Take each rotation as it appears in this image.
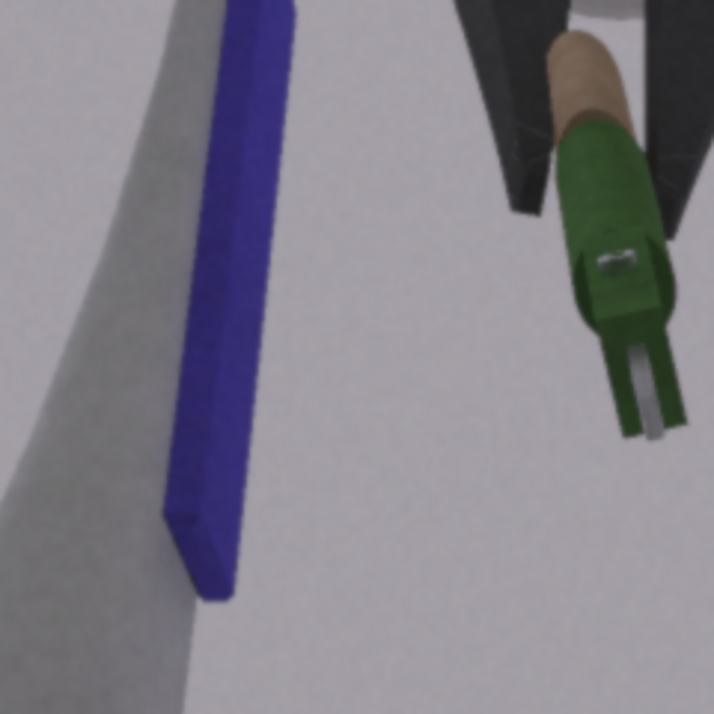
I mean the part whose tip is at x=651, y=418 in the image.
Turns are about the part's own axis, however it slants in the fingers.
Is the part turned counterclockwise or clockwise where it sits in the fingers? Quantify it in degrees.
counterclockwise, 23 deg
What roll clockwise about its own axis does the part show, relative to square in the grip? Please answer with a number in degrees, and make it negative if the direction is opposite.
-23
